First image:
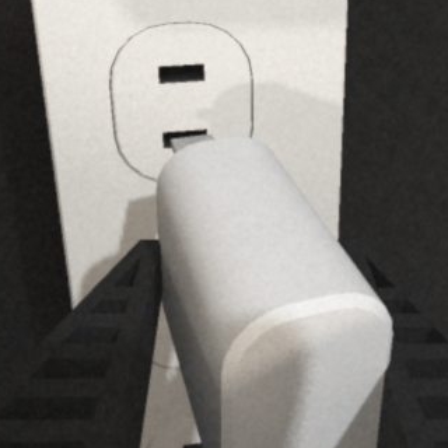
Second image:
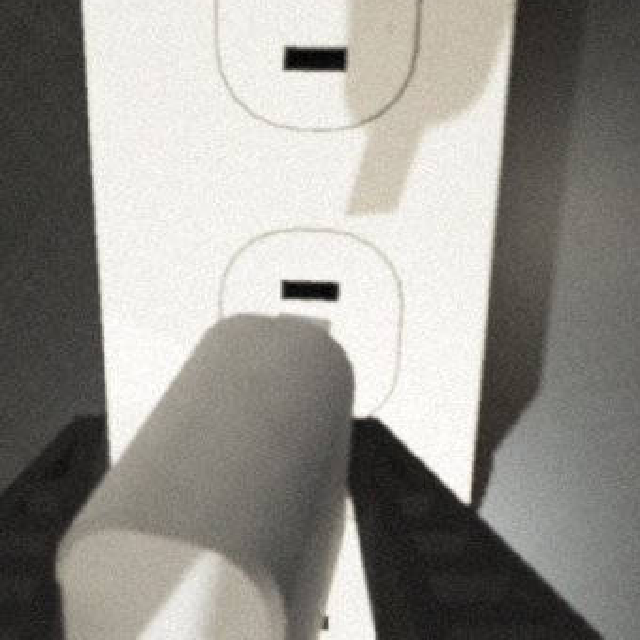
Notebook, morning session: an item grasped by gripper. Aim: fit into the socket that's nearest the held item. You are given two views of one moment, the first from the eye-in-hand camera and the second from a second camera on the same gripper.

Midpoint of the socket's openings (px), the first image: (183, 106)
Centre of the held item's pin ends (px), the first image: (191, 175)
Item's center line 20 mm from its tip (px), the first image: (226, 251)
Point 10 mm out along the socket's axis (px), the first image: (186, 131)
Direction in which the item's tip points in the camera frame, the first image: [-0.31, -0.35, 0.88]
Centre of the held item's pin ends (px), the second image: (303, 367)
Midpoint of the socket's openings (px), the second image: (309, 332)
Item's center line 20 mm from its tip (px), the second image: (262, 464)
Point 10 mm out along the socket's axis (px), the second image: (307, 369)
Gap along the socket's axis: 17.1 mm
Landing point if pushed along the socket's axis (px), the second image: (308, 303)
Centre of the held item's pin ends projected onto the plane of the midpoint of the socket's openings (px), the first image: (185, 129)

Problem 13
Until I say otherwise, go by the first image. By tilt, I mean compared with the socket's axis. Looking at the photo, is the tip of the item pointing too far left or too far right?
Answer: It's pointing too far left.

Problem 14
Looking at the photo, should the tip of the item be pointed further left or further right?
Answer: It should be pointed further right.

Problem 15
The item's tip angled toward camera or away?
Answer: toward

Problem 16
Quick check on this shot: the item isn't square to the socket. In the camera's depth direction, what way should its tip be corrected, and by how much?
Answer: Away from the camera, 1.7°

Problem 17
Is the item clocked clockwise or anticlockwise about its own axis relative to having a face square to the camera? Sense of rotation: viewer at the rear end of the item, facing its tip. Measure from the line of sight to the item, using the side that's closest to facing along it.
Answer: Clockwise

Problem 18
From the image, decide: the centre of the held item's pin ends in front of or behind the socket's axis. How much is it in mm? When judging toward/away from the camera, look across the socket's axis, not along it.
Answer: Behind, 4.4 mm

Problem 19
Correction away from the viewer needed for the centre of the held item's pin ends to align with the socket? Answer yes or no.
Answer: No
